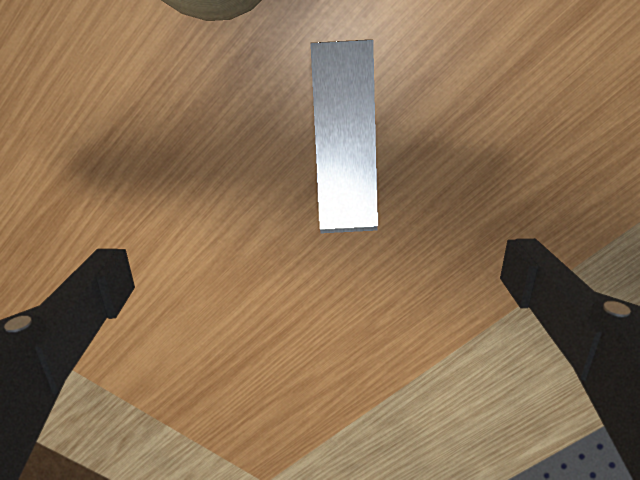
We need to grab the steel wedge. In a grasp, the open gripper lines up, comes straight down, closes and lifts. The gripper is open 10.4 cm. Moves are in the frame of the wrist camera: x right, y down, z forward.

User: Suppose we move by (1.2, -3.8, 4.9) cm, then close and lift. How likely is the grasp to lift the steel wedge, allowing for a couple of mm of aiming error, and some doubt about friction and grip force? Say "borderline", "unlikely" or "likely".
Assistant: borderline

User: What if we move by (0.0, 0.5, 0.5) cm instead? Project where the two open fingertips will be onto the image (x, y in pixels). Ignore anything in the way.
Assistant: (137, 283) and (496, 275)

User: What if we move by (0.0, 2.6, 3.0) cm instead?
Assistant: (167, 337) and (467, 330)
